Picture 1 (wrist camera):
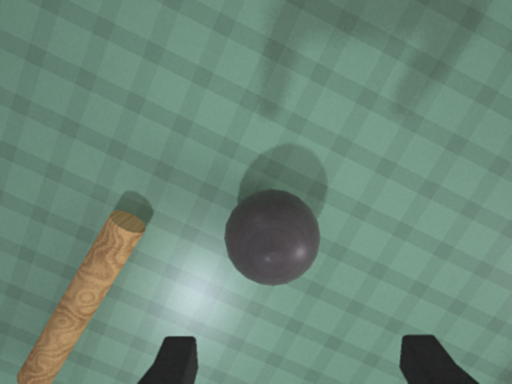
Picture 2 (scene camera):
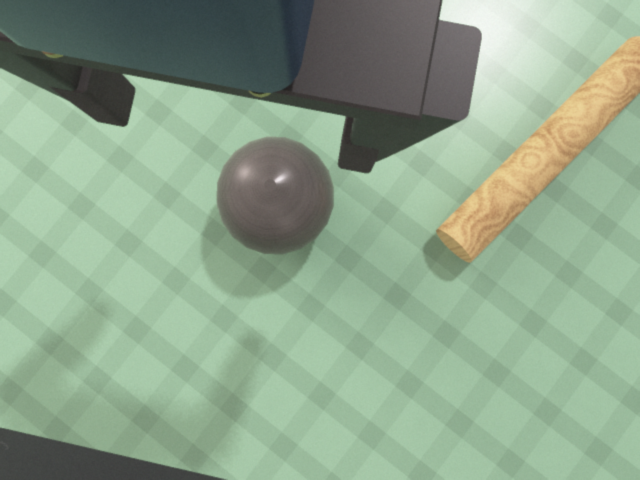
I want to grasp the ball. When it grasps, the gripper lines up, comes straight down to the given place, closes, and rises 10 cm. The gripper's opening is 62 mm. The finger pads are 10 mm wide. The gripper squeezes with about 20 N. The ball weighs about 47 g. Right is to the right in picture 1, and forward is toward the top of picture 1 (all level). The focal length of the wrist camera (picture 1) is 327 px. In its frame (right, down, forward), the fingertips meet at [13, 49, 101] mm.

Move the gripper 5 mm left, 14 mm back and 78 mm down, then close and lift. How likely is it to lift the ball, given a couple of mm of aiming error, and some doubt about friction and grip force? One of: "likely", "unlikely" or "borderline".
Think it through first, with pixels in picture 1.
Open fingertips: [216, 276] and [329, 274]
Their height above the table: 36 mm
Way in: clear.
The fingers overlap it by 13 mm from their tips.
They meet a corner or a slope.
That's too steep for friction to hold.
Answer: unlikely

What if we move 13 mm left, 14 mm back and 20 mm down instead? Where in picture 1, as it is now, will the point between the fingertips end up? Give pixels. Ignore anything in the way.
[256, 346]

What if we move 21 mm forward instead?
[300, 292]
